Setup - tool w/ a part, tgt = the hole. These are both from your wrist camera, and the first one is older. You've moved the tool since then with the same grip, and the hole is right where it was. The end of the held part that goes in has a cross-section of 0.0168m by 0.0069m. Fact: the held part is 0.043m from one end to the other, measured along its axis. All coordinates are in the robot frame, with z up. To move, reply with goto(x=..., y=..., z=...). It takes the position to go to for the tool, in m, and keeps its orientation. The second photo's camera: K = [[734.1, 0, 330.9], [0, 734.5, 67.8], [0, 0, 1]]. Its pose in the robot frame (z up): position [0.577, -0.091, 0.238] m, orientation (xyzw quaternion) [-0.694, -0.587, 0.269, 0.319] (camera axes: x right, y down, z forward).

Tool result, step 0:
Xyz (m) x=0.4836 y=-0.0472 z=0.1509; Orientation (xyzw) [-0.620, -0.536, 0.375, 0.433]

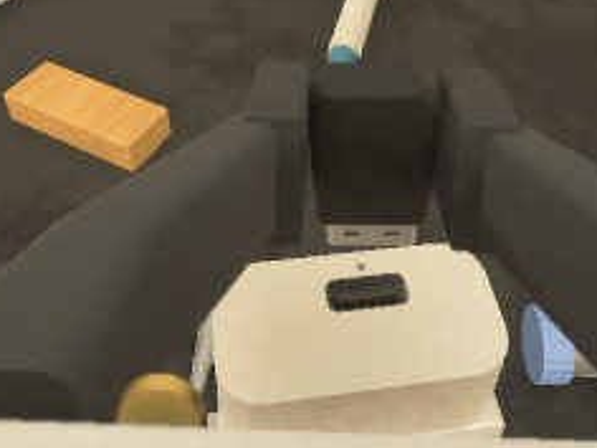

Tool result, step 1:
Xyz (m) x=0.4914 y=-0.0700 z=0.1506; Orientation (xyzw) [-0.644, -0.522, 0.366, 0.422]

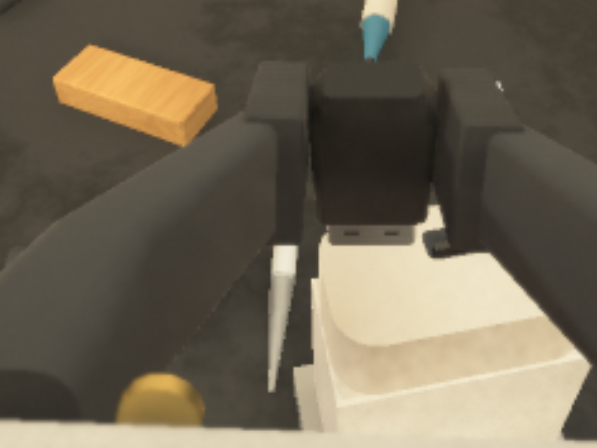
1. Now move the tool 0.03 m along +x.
goto(x=0.5214, y=-0.0700, z=0.1506)

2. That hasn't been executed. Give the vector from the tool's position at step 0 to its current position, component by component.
x=0.0078 y=-0.0228 z=-0.0003

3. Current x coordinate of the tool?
0.4914
